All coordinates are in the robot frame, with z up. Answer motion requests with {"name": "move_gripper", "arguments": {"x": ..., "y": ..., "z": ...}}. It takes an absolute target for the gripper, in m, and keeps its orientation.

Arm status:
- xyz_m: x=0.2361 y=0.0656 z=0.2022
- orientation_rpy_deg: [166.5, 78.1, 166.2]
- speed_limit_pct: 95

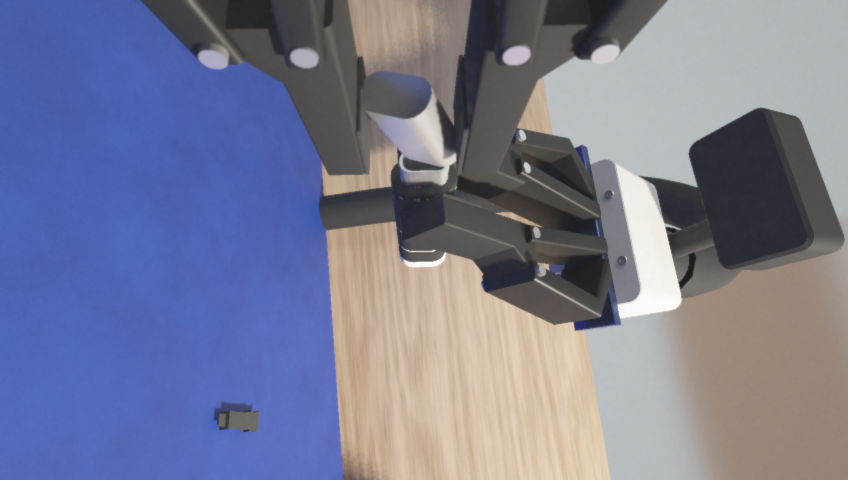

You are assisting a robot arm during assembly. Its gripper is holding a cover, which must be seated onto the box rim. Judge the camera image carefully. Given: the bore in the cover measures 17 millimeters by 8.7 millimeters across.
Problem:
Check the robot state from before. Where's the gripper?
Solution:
x=0.2361 y=0.0656 z=0.2022
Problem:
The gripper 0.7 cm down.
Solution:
{"name": "move_gripper", "arguments": {"x": 0.2361, "y": 0.0656, "z": 0.1952}}
